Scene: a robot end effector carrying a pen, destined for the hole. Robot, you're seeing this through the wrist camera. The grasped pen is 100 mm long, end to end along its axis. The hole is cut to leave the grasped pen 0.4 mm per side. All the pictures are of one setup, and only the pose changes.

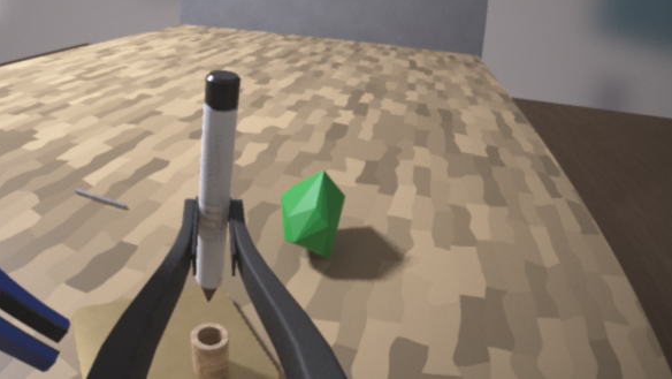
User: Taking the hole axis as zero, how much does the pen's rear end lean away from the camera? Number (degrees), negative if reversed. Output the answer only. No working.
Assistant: -4
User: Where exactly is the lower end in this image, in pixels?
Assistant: [208, 300]
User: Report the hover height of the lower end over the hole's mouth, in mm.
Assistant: 21.0 mm

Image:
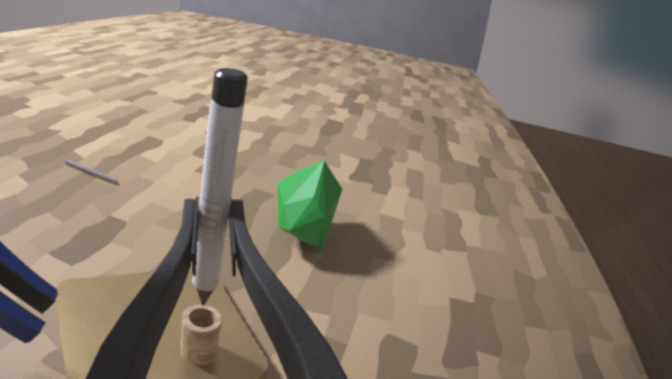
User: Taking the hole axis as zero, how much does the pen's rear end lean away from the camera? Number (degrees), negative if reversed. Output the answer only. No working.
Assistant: 0
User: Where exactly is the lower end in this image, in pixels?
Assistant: [203, 304]
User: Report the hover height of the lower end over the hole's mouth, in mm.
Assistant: 8.4 mm

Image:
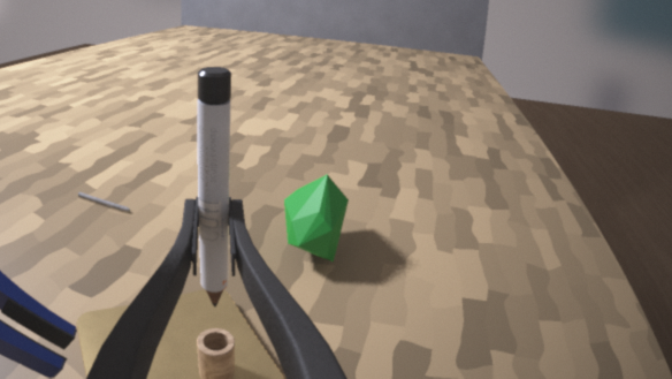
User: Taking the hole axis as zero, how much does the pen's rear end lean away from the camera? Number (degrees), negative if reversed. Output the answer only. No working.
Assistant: 0
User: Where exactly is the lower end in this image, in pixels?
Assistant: [214, 306]
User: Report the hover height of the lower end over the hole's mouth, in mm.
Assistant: 23.9 mm

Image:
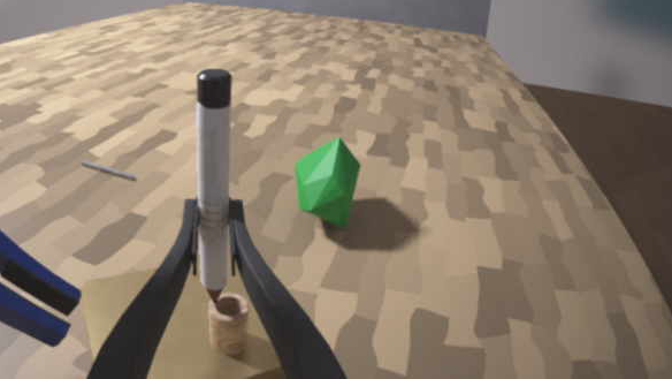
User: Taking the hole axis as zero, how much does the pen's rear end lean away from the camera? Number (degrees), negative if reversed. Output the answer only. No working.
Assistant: 0
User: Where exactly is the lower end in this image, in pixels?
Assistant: [214, 303]
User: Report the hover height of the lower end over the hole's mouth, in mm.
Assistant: 2.3 mm

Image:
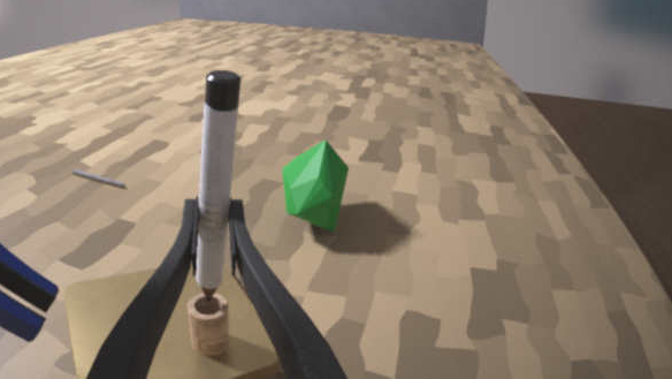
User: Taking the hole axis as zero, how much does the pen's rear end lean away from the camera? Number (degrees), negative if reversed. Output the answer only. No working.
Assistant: -4
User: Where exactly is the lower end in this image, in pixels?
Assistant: [208, 301]
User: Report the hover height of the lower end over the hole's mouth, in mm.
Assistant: 0.2 mm

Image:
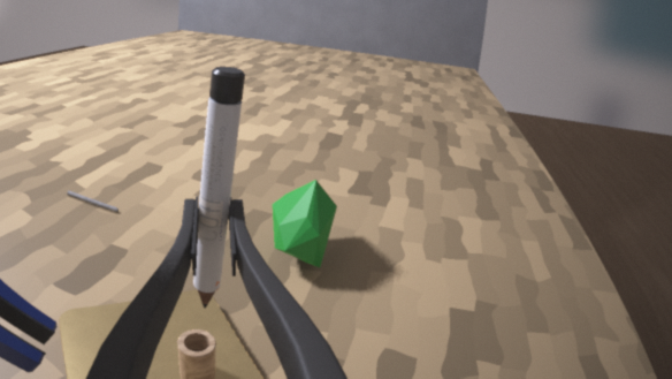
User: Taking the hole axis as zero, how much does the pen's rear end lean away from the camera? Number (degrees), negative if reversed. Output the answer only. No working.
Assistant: 0
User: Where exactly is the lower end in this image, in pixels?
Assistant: [204, 307]
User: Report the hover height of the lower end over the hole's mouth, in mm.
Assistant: 23.4 mm

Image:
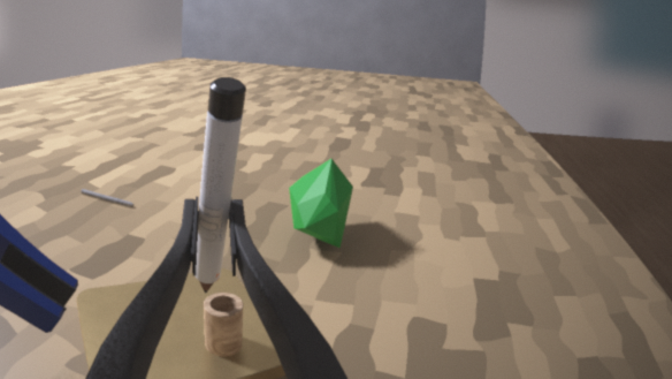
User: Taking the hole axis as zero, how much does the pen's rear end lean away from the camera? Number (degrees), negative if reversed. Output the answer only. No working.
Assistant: -16
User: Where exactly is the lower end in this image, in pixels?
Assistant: [205, 292]
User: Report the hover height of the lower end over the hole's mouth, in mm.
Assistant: 3.5 mm

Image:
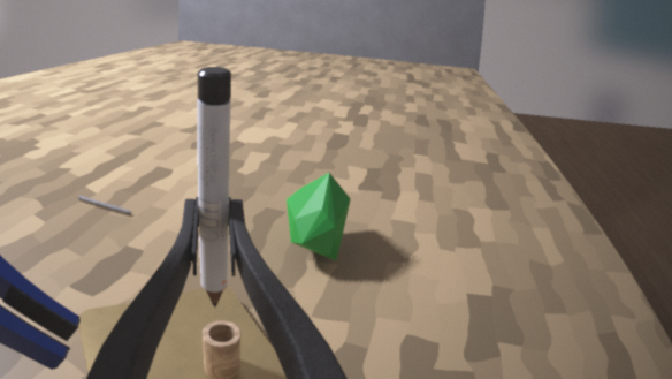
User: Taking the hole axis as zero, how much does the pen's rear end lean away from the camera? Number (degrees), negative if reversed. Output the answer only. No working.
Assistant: -3
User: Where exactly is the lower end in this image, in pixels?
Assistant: [214, 306]
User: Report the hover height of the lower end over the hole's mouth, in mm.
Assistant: 17.9 mm
